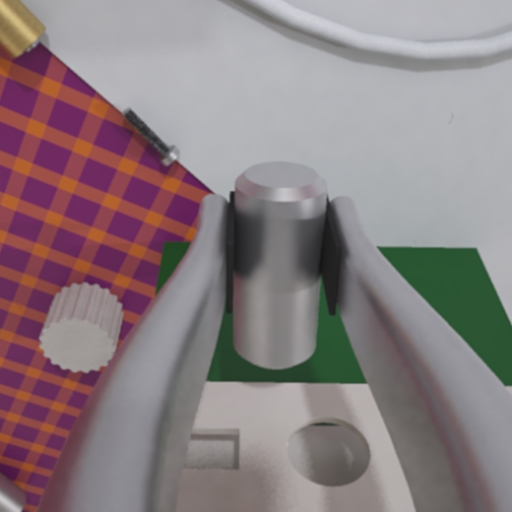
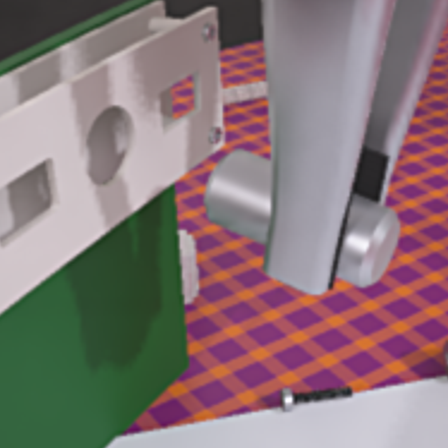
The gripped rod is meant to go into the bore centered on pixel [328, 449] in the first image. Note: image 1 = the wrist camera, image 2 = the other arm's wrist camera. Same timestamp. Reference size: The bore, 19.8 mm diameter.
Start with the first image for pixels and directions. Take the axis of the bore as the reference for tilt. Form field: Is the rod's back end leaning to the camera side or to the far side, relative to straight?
The back end leans 9° to the far side.
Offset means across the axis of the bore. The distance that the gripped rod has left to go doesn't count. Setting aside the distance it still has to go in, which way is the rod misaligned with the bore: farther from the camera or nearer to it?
Farther
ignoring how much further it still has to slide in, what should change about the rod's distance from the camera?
make it closer
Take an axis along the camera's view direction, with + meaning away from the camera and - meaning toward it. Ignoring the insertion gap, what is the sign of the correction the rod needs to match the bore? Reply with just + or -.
-
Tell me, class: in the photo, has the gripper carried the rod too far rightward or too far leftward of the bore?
It has carried it too far leftward.
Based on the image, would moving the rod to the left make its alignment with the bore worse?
Yes
